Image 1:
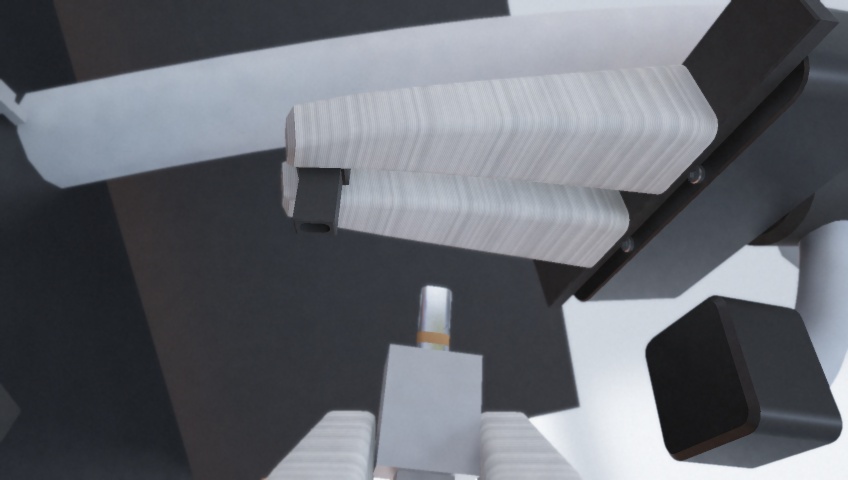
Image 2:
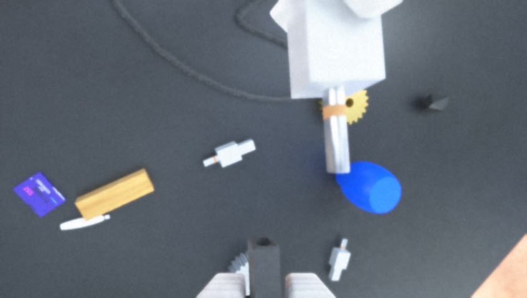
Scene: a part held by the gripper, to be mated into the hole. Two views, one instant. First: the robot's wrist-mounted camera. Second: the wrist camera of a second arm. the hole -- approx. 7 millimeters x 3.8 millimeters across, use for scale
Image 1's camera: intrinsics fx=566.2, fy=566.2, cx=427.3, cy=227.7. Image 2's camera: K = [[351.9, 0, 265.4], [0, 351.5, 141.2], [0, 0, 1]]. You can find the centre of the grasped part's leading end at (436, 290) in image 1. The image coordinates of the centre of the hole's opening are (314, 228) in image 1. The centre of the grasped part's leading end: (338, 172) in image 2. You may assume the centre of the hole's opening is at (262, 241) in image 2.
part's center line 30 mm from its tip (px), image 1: (425, 447)
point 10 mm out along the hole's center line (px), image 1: (309, 265)
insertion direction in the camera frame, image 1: [0.01, -0.83, 0.55]
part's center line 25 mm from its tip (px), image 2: (328, 32)
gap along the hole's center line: 19.7 mm
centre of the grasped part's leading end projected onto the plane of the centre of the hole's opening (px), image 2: (341, 281)
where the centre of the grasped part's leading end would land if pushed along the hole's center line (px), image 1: (436, 209)

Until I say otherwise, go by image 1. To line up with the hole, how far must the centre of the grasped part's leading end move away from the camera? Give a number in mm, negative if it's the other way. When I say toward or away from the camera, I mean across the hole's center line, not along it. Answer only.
+10.6

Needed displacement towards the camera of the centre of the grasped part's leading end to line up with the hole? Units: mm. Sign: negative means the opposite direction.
-10.6

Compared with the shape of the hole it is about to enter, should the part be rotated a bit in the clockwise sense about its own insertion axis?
No

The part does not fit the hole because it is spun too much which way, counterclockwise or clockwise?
clockwise

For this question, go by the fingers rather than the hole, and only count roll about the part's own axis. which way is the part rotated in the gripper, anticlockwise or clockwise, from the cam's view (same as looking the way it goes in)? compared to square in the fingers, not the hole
clockwise

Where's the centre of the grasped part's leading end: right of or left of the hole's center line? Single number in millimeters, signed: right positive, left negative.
+26.7

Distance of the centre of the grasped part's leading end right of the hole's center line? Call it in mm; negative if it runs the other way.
+26.7

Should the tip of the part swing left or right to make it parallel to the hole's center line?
left

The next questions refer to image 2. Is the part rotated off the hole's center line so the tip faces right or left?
right

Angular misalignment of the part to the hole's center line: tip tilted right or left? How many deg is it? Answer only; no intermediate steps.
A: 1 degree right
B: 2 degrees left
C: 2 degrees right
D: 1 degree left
C

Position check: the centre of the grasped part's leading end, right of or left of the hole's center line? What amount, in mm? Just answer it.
right, 16.1 mm
